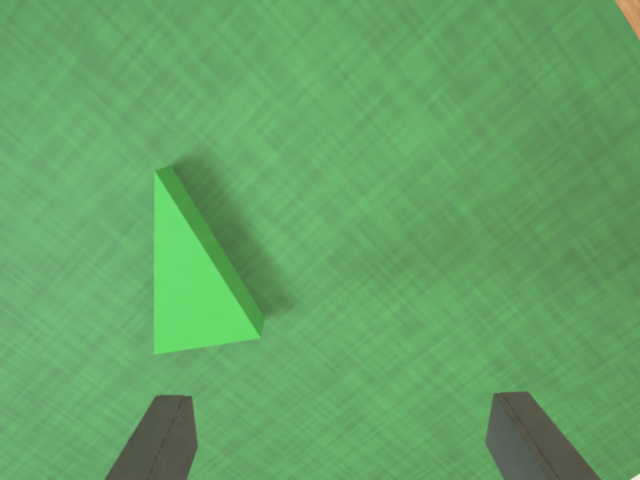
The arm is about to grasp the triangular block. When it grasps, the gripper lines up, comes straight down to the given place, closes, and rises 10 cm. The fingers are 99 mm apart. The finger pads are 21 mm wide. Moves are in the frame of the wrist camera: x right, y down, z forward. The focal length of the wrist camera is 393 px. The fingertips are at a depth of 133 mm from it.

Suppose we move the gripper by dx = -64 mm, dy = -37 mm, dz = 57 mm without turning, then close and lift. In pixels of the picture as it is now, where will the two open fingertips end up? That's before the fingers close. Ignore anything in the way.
[99, 289] and [305, 288]

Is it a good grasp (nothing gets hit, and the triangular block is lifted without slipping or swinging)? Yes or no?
Yes
